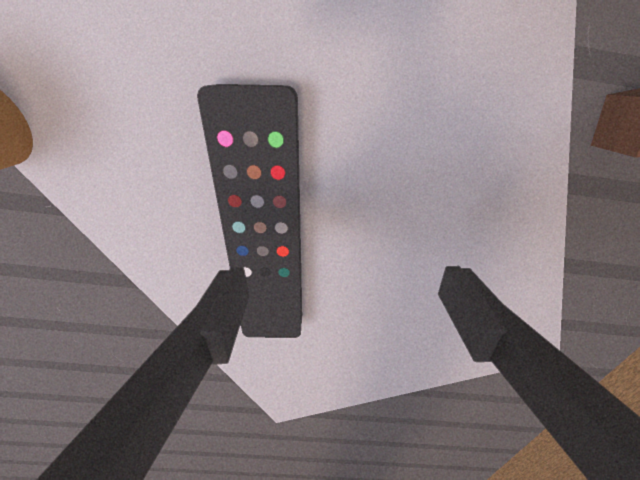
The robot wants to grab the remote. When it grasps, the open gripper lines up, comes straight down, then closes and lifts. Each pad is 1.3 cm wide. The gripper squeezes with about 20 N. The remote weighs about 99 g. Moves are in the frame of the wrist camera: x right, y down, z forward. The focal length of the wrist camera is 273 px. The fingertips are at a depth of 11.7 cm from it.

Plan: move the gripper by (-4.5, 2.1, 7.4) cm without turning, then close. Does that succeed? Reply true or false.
true

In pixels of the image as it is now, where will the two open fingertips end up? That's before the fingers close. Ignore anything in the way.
(211, 295) and (330, 294)

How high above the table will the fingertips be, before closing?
1.1 cm

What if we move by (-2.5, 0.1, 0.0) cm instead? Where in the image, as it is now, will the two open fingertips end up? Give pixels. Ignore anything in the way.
(188, 285) and (381, 283)

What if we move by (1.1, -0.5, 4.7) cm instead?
(286, 262) and (425, 261)
